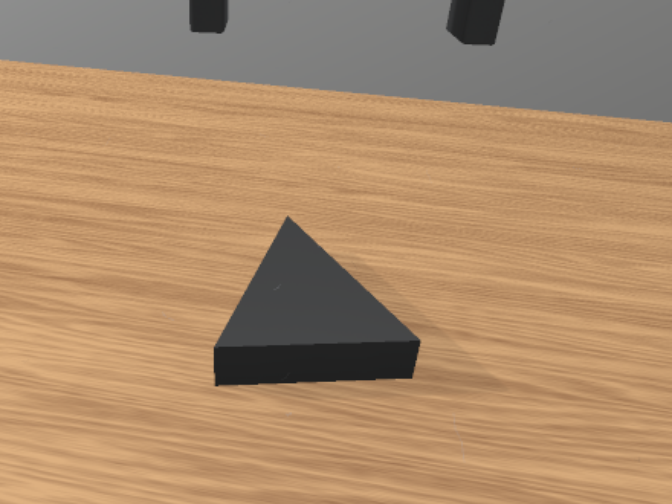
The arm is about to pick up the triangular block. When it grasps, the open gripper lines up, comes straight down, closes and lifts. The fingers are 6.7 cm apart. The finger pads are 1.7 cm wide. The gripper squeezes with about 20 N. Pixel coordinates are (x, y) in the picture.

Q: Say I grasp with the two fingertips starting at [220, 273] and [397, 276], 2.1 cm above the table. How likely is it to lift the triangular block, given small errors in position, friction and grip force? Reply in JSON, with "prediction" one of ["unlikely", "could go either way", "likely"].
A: {"prediction": "unlikely"}
